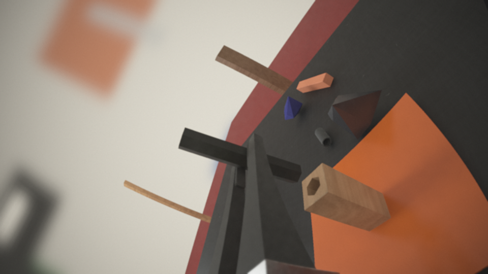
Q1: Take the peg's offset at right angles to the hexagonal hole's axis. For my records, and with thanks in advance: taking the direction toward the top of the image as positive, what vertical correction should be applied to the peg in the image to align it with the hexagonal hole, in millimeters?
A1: -2 mm

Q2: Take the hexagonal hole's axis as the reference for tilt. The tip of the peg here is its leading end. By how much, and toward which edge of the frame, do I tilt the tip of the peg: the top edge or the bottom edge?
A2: 6° toward the bottom edge
